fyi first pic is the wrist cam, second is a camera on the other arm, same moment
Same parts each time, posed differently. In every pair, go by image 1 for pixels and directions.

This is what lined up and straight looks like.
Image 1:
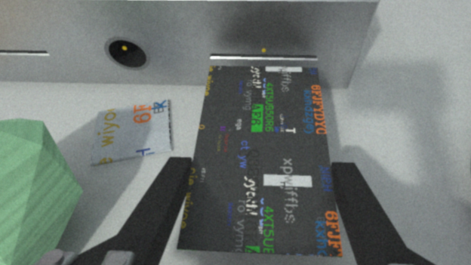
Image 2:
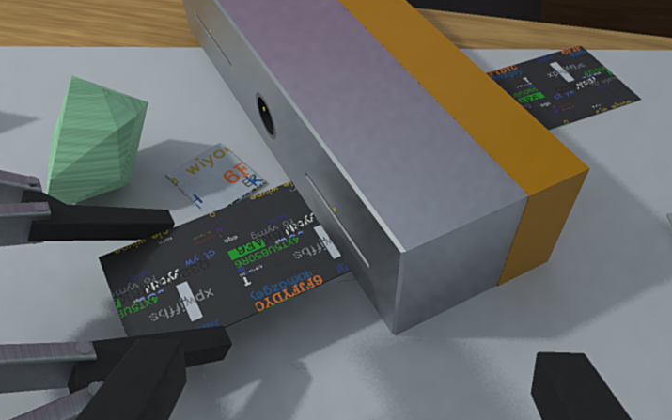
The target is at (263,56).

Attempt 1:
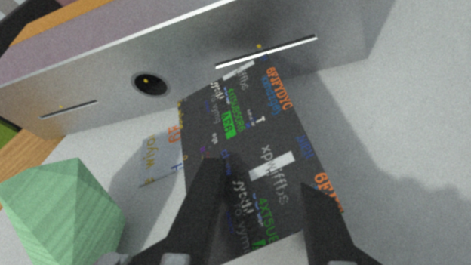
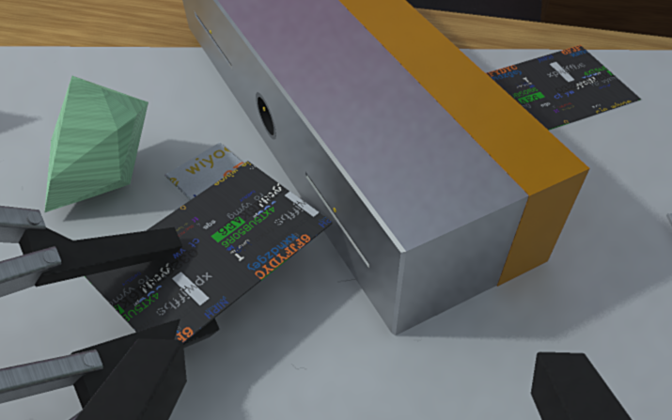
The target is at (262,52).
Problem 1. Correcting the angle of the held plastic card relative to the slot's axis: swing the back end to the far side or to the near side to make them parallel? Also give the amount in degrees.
far side, 9 degrees

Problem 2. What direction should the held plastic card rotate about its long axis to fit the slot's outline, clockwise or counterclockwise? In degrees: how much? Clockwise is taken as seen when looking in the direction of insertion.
clockwise, 2 degrees

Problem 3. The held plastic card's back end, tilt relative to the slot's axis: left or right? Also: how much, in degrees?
right, 15 degrees

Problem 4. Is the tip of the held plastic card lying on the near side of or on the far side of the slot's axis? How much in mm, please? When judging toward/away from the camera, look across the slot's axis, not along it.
far side, 10.6 mm

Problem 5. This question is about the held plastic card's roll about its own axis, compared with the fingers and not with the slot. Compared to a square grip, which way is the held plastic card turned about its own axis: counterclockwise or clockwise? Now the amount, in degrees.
counterclockwise, 25 degrees

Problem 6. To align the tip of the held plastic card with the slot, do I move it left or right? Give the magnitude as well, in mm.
right, 20.1 mm

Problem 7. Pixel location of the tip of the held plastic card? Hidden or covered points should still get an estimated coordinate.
(221,78)

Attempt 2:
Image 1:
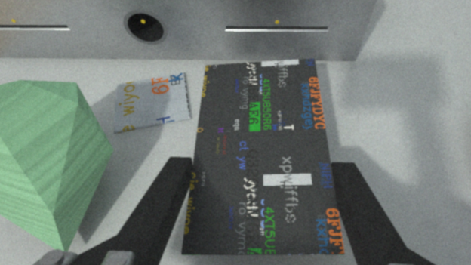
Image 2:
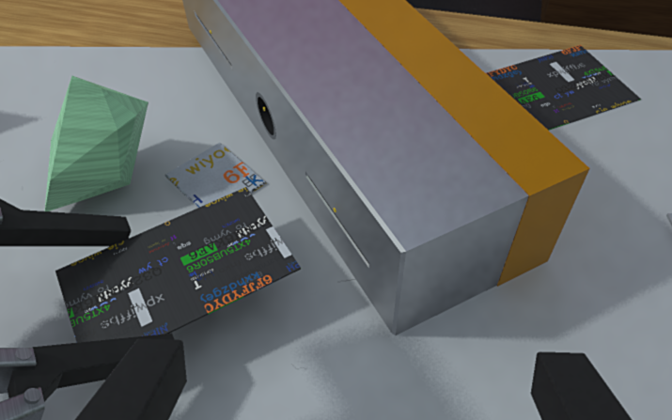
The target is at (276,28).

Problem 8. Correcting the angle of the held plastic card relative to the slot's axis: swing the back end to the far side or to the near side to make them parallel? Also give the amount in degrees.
near side, 2 degrees

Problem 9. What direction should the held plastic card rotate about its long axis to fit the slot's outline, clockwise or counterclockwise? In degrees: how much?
clockwise, 5 degrees

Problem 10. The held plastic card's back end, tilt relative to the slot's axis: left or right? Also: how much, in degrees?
right, 1 degree

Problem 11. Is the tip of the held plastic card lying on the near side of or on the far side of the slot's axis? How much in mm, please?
far side, 0.2 mm

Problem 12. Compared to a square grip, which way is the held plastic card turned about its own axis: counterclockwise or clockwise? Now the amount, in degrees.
counterclockwise, 5 degrees

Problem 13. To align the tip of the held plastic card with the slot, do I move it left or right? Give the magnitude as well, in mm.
right, 9.0 mm

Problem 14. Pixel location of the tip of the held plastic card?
(259,62)

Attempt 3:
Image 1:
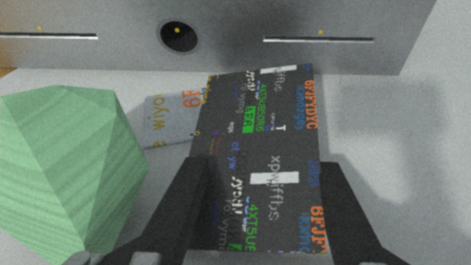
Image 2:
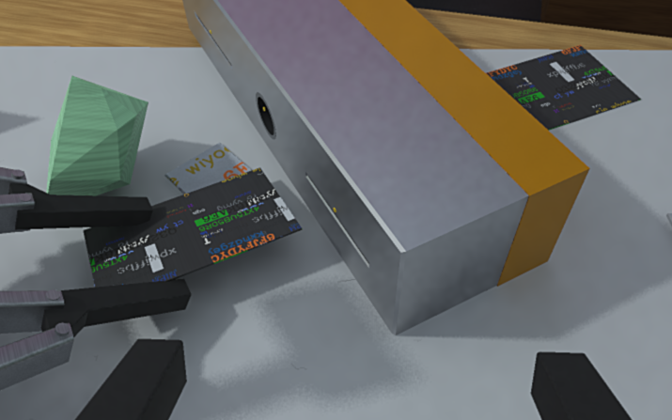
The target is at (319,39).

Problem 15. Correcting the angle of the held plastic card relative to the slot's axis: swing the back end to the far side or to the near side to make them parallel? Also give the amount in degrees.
0 degrees

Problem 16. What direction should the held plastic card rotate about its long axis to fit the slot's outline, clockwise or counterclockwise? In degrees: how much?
clockwise, 13 degrees

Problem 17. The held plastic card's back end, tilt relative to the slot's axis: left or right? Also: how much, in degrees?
left, 2 degrees

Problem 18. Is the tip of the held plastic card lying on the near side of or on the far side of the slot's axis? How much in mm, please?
far side, 6.0 mm

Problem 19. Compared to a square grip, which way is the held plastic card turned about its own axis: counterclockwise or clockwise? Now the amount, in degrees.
counterclockwise, 13 degrees

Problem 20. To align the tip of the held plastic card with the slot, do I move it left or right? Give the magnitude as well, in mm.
right, 31.2 mm

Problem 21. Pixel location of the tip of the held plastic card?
(258,70)
